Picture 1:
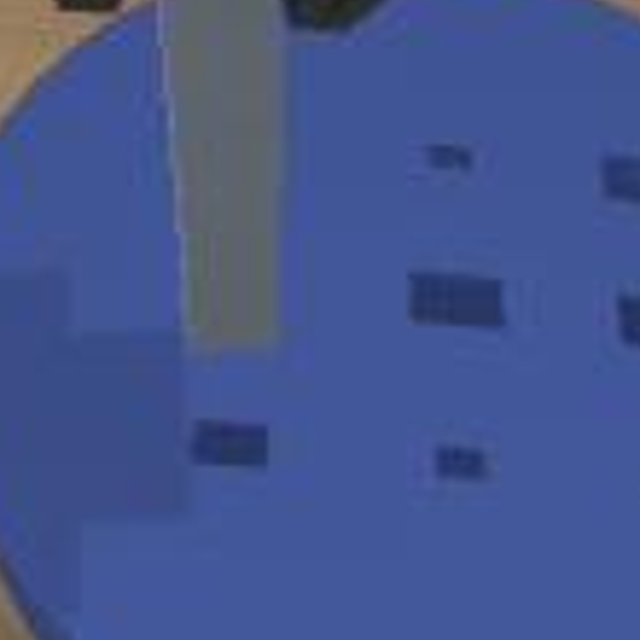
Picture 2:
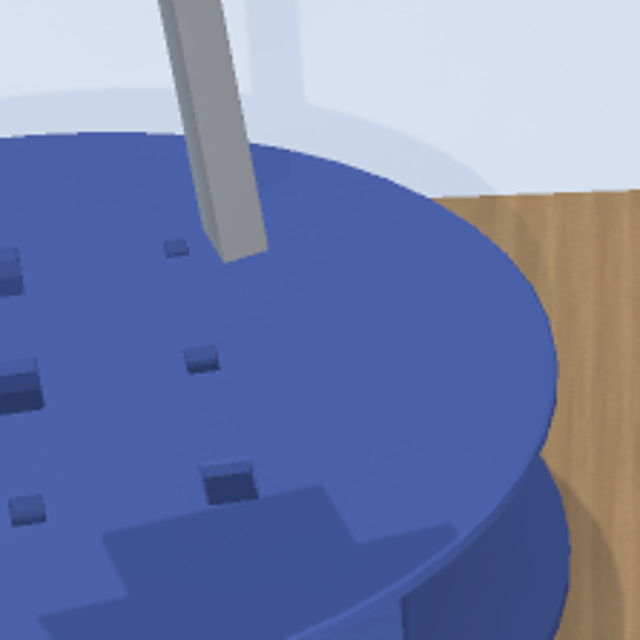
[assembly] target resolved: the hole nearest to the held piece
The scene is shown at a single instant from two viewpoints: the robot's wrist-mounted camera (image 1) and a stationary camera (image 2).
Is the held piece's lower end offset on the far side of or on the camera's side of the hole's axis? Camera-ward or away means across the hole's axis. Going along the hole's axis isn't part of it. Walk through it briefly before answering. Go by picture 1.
Picture 1: tip at (230, 328), hole at (230, 442)
Picture 2: tip at (235, 238), hole at (229, 480)
Let g be the gap along the axis, d the offset away from picture 1's camera, and s the offset to the right in picture 1
s ≈ -0.3 mm
In picture 1 it looks 10.2 mm out along the axis: 0.46 g + 0.89 d = 10.2
In picture 2 it looks 24.5 mm out along the axis: 0.85 g - 0.05 d + 0.53 s = 24.5
Solving: g = 28.8 mm, d = -3.4 mm
Answer: Camera's side
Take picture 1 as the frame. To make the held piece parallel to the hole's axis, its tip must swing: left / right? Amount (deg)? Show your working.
Tip at (230, 328)
30 mm back along its center line: (221, 83)
If it were straight, that would be at (232, 107)
The difference has a component of 11.1 px left
At about 14.21 px/mm, that's 11.1 / 14.21 = 0.8 mm
Its top leans asin(0.8 / 30) = 2° that way, so its tip points right
Answer: 2° left
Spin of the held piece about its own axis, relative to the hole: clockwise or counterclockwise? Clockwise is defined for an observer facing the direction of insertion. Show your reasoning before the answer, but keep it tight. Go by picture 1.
Across its tip, its midline runs from (187, 332) to (274, 325)
Matched to the hole, that would run from (186, 326) to (274, 331)
So it's rolled about 9° counterclockwise
Answer: Counterclockwise
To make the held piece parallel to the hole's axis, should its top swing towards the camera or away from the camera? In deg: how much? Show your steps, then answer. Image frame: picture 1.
Tip at (230, 328)
30 mm back along its center line: (221, 83)
If it were straight, that would be at (232, 107)
The difference has a component of 24.3 px away from the camera
At about 10.3 px/mm, that's 24.3 / 10.3 = 2.4 mm
Its top leans asin(2.4 / 30) = 5° that way, so its tip points towards the camera
Answer: 5° towards
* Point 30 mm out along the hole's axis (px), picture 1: (234, 291)
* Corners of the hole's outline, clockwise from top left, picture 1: (194, 419), (268, 424), (265, 467), (191, 461)
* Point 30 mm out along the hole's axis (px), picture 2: (202, 232)
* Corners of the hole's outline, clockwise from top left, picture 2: (200, 464), (249, 457), (258, 497), (209, 504)
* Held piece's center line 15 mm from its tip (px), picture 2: (211, 113)
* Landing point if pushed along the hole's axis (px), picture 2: (260, 477)
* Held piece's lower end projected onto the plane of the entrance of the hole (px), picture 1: (226, 469)
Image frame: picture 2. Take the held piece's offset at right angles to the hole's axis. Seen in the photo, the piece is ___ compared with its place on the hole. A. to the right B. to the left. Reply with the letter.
A
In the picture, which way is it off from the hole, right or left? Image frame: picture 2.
right
